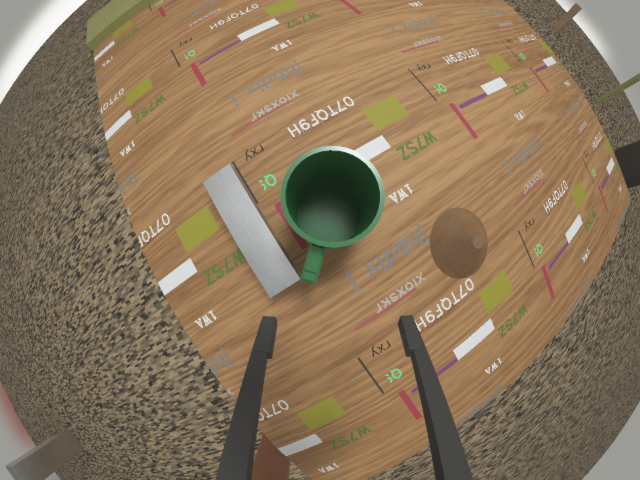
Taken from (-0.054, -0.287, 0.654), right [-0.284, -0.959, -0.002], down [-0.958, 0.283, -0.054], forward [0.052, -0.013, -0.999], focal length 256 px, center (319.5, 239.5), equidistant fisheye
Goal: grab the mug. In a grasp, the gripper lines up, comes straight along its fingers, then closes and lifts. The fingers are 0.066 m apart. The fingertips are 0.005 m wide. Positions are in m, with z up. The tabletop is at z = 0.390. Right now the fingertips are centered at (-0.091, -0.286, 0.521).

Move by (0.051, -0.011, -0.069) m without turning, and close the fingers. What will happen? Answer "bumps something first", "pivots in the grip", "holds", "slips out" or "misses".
holds

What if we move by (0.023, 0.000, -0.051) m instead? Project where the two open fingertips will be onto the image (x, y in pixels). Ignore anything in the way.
(279, 272) and (370, 273)

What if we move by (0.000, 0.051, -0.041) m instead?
(221, 322) and (311, 326)

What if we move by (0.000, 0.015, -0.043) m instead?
(266, 310) and (360, 311)

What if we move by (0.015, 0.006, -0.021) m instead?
(266, 292) and (374, 293)
